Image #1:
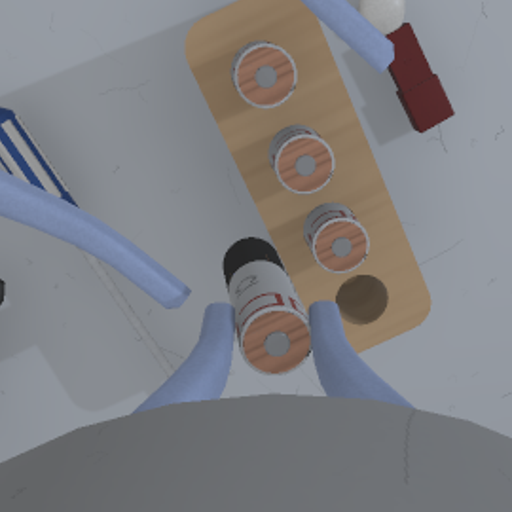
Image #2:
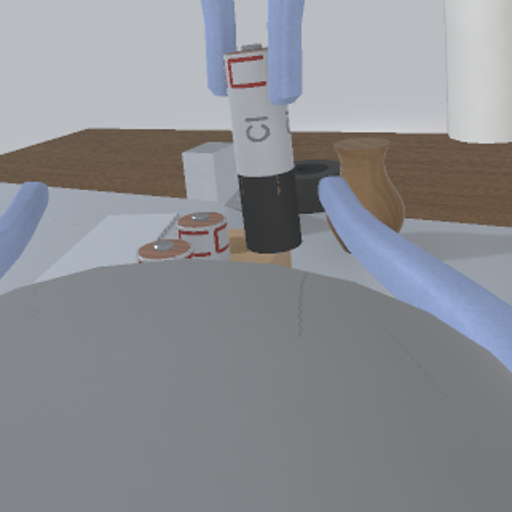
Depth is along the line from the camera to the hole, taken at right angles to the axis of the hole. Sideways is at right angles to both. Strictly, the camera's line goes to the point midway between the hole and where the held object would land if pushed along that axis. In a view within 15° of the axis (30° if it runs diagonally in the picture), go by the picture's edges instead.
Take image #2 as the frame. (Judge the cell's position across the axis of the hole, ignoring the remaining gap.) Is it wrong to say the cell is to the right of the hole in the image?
No
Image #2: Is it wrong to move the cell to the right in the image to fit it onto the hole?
Yes
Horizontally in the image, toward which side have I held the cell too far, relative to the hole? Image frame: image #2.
The right.
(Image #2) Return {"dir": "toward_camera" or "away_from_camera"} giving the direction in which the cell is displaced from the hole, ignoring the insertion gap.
{"dir": "toward_camera"}
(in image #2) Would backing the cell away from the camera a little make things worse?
No
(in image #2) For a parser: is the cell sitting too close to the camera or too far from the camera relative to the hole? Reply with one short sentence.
It is too close to the camera.
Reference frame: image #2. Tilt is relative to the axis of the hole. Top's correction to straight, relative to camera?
1.5° toward the camera.
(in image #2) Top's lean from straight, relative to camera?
1.5° away from the camera.
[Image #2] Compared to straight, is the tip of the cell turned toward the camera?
Yes
